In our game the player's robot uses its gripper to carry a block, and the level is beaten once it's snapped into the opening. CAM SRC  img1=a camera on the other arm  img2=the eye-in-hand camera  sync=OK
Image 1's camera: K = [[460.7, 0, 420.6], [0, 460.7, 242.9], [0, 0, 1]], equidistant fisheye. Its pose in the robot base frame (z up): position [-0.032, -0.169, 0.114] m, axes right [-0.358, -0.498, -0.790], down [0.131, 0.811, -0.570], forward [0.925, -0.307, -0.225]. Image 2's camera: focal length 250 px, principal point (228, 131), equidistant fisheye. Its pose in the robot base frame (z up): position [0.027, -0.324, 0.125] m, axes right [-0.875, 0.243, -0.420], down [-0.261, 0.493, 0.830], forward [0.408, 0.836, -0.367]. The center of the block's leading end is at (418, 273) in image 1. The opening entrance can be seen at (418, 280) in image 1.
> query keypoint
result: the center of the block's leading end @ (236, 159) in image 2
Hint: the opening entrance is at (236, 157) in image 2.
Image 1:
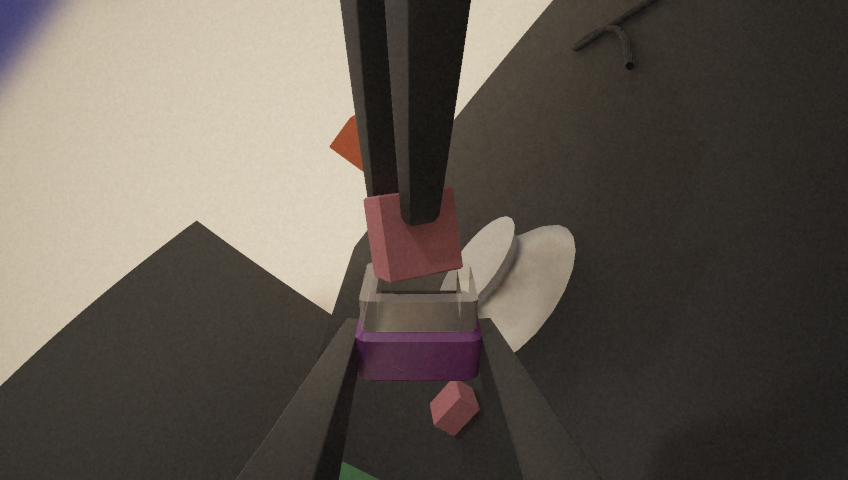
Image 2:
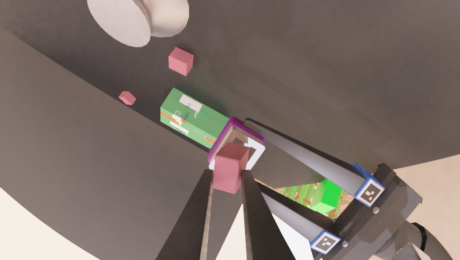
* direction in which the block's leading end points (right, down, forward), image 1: [0.14, 0.98, 0.11]
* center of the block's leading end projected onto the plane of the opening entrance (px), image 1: (418, 280)
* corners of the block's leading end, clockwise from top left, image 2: (228, 142), (248, 147), (244, 175), (225, 170)
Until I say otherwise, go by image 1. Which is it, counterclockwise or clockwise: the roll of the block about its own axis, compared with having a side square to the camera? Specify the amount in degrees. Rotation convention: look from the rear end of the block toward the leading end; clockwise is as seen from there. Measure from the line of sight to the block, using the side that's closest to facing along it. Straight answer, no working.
22 deg counterclockwise
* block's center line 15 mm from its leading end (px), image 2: (228, 170)
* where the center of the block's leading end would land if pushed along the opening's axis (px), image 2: (236, 158)
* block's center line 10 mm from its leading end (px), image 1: (412, 233)
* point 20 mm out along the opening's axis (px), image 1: (418, 204)
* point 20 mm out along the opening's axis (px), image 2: (237, 174)
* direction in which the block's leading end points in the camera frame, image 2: [0.30, -0.28, 0.91]
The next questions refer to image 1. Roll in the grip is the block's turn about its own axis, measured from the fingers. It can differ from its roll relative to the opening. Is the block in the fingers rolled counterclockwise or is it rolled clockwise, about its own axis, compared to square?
clockwise
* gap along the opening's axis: 2.0 mm
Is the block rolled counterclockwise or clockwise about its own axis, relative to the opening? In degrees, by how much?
24 deg counterclockwise
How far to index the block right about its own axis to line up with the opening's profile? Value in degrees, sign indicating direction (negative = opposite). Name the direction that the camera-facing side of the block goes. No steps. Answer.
-24
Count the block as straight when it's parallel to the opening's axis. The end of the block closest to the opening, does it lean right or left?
It leans right.
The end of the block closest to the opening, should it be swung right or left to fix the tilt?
It should be swung left.
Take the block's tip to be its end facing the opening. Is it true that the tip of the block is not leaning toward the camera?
No
